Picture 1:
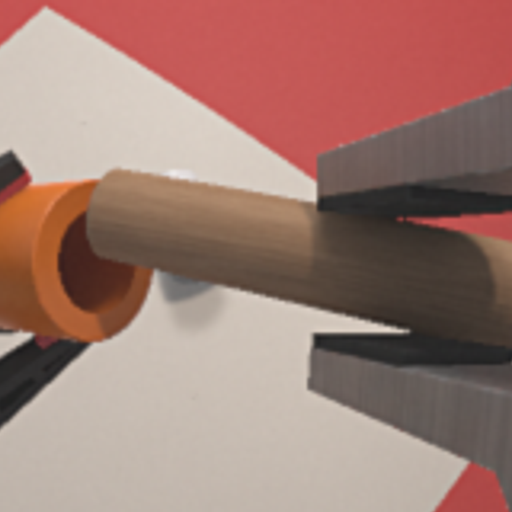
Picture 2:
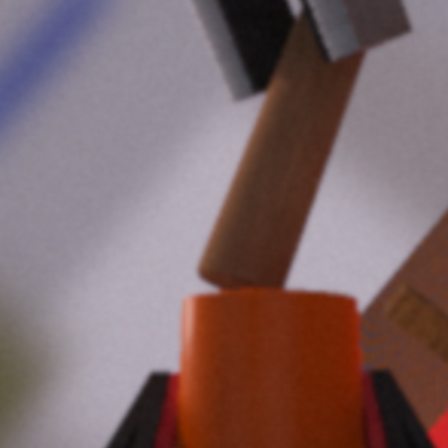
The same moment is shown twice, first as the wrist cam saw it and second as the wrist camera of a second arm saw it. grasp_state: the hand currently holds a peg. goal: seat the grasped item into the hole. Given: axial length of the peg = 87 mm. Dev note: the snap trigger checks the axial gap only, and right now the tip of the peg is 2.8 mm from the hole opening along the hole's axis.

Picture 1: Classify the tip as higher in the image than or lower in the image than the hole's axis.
Higher

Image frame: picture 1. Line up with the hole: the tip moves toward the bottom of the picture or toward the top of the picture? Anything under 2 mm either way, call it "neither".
Down

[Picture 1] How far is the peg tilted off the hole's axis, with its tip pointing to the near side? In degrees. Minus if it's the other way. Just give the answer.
17
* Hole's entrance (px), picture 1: (98, 261)
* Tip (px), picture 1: (108, 212)
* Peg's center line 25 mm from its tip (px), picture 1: (231, 237)
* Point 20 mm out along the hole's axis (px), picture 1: (176, 263)
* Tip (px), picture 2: (236, 289)
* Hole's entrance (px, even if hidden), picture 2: (270, 300)
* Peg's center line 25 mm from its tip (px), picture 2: (280, 172)
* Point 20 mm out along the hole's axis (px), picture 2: (270, 191)
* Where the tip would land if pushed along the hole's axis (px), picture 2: (236, 304)
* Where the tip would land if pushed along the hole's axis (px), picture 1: (99, 212)

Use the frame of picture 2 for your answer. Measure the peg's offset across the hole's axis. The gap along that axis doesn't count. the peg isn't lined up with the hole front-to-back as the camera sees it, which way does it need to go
forward, toward the camera

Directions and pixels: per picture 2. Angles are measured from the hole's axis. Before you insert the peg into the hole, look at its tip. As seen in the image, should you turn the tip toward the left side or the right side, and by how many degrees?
The right side, 20 degrees

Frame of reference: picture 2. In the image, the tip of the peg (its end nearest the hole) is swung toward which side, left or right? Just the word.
left
